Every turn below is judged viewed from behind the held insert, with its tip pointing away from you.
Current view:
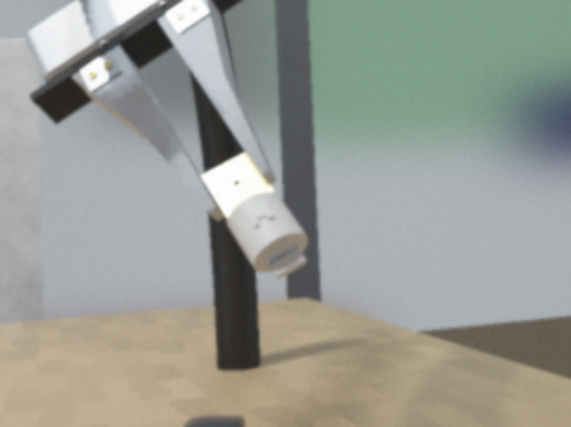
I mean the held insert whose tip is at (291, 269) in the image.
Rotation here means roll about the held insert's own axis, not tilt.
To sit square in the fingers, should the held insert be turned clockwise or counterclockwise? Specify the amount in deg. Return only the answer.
10.8° clockwise

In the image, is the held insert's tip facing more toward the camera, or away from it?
toward
